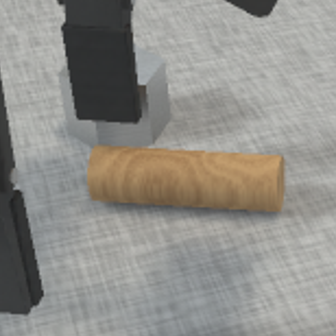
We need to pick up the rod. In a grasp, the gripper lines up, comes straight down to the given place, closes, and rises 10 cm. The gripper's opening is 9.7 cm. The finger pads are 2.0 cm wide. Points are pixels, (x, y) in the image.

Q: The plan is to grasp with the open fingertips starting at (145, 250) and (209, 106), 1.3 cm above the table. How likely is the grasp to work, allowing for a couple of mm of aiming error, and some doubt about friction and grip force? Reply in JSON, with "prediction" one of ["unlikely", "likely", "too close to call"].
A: {"prediction": "too close to call"}
